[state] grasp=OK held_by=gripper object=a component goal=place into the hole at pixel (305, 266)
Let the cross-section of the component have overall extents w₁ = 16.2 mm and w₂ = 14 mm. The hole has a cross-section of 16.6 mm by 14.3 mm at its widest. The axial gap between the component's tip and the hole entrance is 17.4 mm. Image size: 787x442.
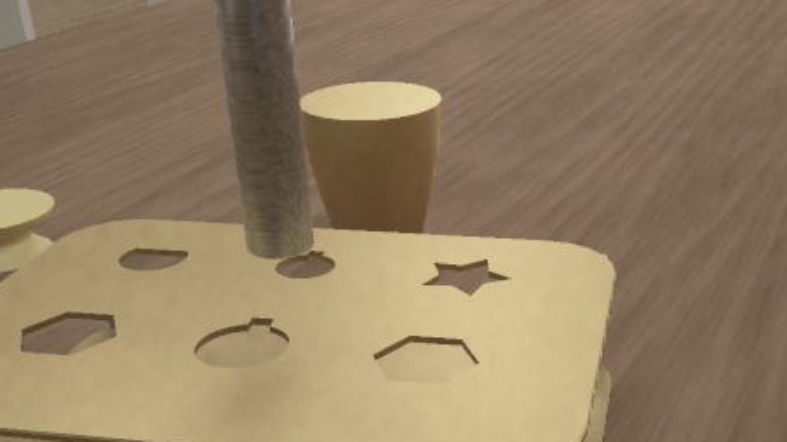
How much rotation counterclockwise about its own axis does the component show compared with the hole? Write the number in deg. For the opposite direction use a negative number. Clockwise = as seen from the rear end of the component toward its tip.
-6.8

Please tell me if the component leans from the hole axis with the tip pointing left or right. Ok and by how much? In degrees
0.0°

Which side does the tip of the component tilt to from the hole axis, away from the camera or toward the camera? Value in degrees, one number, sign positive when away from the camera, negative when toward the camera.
0.0

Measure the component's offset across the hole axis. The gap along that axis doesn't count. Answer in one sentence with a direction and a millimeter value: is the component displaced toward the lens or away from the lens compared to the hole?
It is displaced 29.5 mm toward the lens.

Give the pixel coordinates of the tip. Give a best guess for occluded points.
(280, 247)

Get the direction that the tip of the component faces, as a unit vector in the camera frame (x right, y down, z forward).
[0.02, 0.87, 0.49]

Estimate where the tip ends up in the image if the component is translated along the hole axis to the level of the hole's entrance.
(289, 321)
